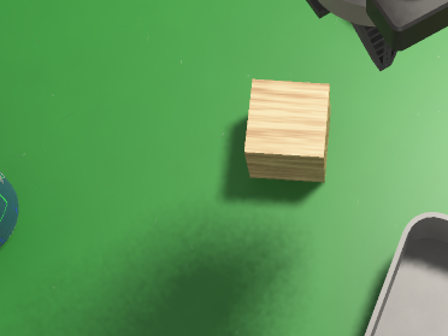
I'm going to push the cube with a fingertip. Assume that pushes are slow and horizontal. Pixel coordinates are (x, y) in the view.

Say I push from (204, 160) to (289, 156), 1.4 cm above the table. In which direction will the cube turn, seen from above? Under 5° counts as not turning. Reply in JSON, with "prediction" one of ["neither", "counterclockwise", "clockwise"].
{"prediction": "counterclockwise"}

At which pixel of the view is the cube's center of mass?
(289, 131)

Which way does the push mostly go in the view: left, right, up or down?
right
